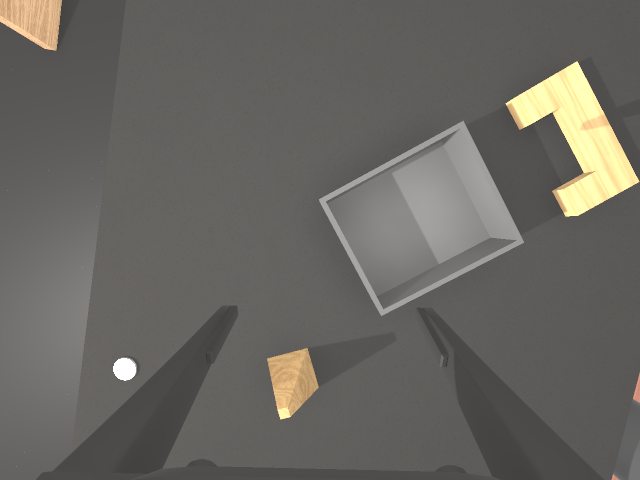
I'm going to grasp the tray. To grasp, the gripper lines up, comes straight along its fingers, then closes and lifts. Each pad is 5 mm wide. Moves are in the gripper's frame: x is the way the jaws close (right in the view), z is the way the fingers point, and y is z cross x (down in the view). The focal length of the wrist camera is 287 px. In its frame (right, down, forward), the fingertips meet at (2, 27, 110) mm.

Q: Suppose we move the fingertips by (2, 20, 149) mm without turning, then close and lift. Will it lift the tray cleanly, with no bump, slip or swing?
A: Yes.
